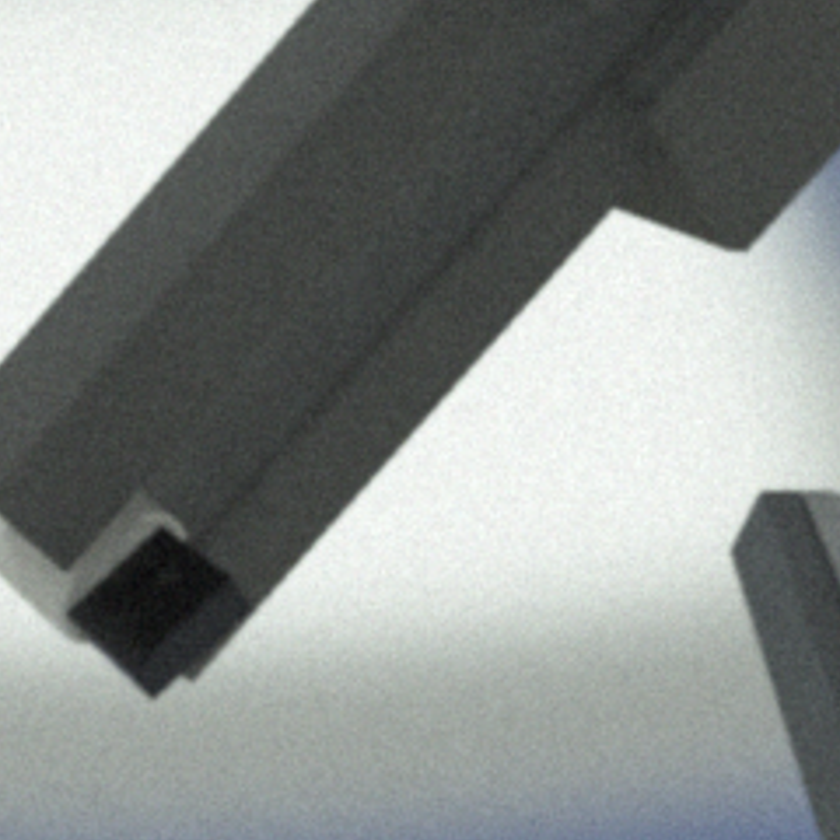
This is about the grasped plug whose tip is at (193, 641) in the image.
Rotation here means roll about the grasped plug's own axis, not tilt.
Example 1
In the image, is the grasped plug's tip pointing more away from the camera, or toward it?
toward
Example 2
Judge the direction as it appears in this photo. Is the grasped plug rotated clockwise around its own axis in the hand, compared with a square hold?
yes
